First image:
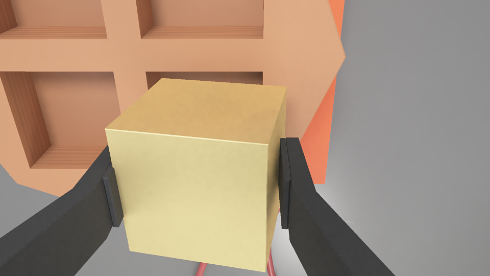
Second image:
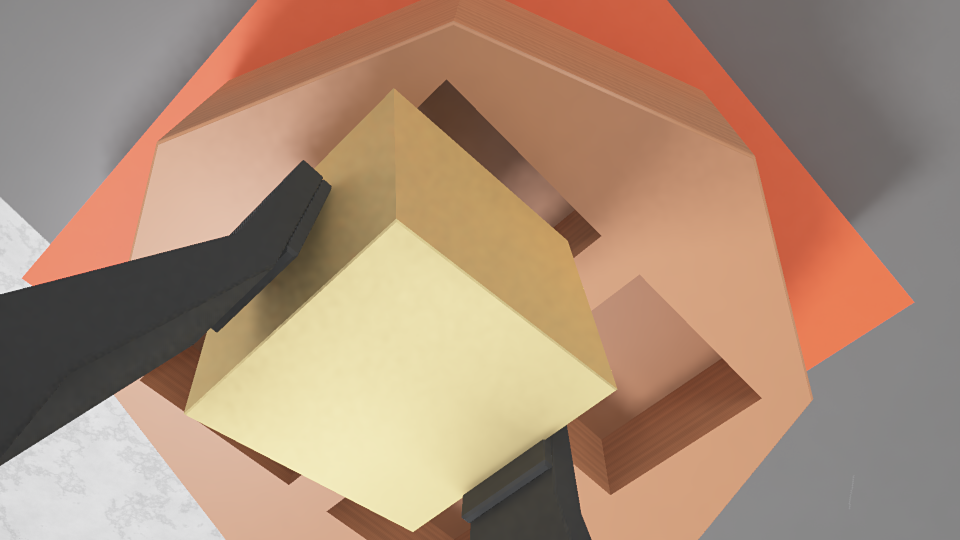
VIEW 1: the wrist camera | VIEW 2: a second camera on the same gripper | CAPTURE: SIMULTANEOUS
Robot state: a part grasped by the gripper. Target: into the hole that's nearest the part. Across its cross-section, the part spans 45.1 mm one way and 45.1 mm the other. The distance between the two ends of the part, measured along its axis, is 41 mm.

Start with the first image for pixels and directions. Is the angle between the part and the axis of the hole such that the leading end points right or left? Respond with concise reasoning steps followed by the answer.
Leading end at (224, 138)
30 mm back along its center line: (200, 184)
If it were straight, that would be at (217, 185)
The difference has a component of 17.0 px left
At about 3.22 px/mm, that's 17.0 / 3.22 = 5.3 mm
Its tail end leans asin(5.3 / 30) = 10° that way, so its leading end points right
=> Right

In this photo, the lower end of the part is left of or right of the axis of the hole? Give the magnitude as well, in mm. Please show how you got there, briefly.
Leading end at (224, 138), hole at (207, 124)
Gap along the axis ≈ 16.0 mm
Pushed straight in, it lands at (227, 119)
Its miss has a component of 19.2 px right
Scale that way ≈ 2.42 px/mm
Offset = 19.2 / 2.42 = 7.9 mm
=> Right, 7.9 mm

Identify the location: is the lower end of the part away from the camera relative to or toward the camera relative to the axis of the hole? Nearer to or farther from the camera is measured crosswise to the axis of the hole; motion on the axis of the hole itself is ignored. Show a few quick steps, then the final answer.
The first image: leading end at (224, 138), hole at (207, 124)
The second image: leading end at (401, 246), hole at (447, 232)
Let g be the gap along the axis, d the offset away from the first image's camera, and s the offset to the right in the first image
s ≈ 7.9 mm
In the first image it looks 3.6 mm out along the axis: 0.47 g + 0.88 d - 0.05 s = 3.6
In the second image it looks 4.0 mm out along the axis: 0.44 g - 0.58 d - 0.68 s = 4.0
Solving: g = 16.0 mm, d = -4.0 mm
=> Toward

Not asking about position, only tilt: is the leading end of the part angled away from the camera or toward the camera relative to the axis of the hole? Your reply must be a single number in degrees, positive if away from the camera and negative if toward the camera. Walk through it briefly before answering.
If it were straight, the part would be seen about 29° from end-on
It's seen about 32° from end-on
Its tail end leans 32 - 29 = 3° away from the camera, so its leading end points toward the camera
=> -3
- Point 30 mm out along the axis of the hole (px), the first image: (197, 163)
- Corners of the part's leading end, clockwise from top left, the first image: (162, 77), (287, 86), (282, 193), (174, 181)
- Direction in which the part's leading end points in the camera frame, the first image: [0.21, -0.47, 0.86]
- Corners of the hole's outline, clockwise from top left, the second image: (294, 228), (446, 79), (601, 236), (448, 358)
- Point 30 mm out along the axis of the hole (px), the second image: (436, 306)
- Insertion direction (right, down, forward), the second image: [0.03, -0.48, 0.88]
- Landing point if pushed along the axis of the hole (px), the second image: (410, 211)

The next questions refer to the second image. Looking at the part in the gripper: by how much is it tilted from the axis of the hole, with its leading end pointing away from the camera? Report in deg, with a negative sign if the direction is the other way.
-6
